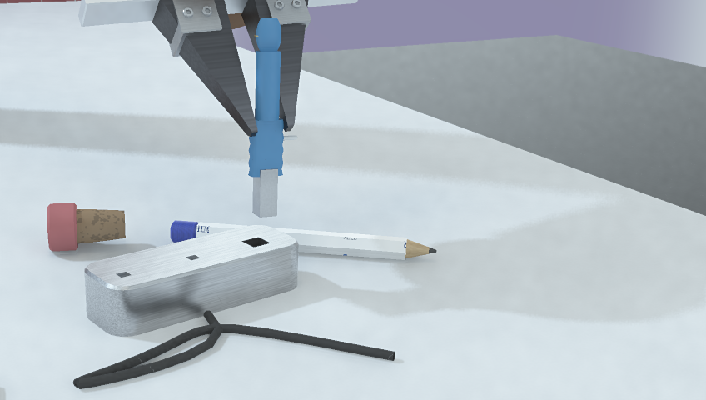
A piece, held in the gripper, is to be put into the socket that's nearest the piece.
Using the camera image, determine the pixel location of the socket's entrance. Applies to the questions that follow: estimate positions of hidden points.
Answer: (256, 242)
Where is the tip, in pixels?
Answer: (264, 214)
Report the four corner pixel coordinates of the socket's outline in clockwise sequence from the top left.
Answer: (241, 241), (258, 236), (270, 243), (253, 247)
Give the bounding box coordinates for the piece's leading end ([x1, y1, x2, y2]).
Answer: [252, 211, 277, 217]
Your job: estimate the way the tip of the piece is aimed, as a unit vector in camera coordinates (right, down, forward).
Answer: [-0.04, 0.97, 0.22]
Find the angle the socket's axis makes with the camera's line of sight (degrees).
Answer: 69
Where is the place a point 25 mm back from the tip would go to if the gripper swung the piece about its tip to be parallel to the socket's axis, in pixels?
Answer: (265, 156)
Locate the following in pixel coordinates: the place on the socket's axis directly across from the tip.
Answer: (256, 216)
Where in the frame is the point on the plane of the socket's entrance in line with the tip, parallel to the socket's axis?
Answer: (264, 240)
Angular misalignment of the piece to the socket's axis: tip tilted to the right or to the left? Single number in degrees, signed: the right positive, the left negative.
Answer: -1
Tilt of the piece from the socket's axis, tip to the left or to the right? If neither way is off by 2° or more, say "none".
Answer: none
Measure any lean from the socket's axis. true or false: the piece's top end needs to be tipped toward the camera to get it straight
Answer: true
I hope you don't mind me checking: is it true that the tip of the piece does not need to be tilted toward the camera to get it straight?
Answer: Yes
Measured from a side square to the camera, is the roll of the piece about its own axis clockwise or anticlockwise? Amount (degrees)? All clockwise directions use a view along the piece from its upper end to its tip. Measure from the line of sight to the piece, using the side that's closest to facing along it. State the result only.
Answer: 24° anticlockwise
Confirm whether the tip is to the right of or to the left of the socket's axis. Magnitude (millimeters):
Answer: 3.5 mm right
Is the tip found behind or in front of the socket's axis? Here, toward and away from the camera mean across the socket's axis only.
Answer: Behind
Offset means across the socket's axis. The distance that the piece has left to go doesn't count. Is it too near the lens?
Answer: No
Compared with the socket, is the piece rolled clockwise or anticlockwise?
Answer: Clockwise
